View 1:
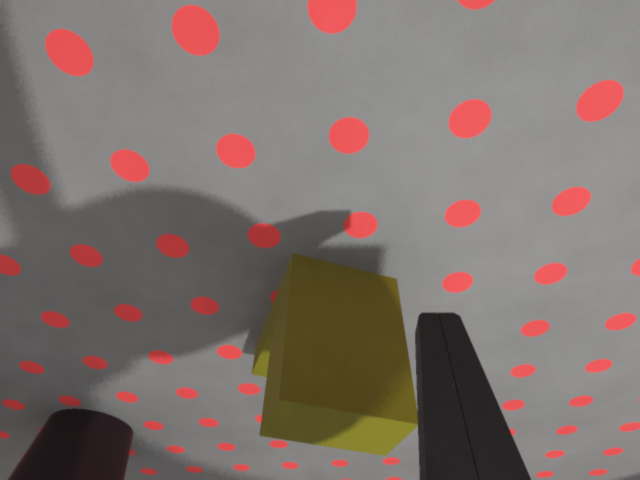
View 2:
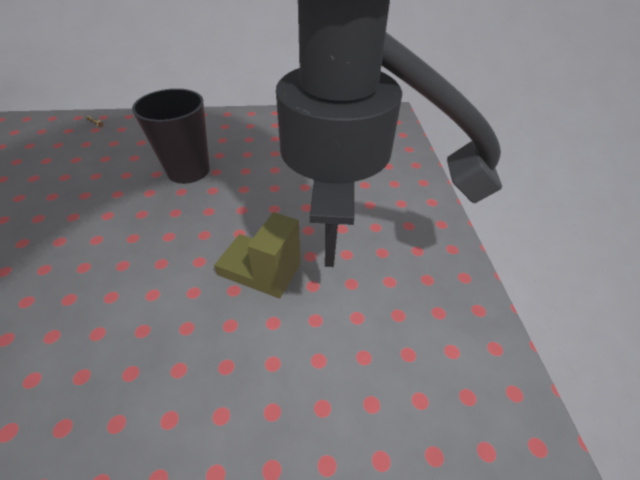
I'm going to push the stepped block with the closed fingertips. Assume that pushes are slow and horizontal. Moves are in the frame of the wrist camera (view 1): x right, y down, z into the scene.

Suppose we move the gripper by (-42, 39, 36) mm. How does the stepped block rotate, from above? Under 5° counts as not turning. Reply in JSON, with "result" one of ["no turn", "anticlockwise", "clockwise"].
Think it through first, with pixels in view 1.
The push goes from (435, 320) to (289, 412).
In view 1, it goes mostly left.
The center of mass is at (327, 346). Projected to the push's height, it's at (327, 423).
The push's line passes above the center of mass.
Pushing left, above the center of mass, turns it counterclockwise.
Answer: {"result": "anticlockwise"}

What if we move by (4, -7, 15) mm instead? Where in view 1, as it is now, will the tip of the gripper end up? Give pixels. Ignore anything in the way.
(434, 286)

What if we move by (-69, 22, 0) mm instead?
(178, 402)

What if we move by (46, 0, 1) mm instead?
(607, 319)

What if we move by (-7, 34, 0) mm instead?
(408, 447)

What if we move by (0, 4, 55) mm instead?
(397, 304)

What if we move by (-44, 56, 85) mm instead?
(292, 404)

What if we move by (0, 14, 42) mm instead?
(404, 336)
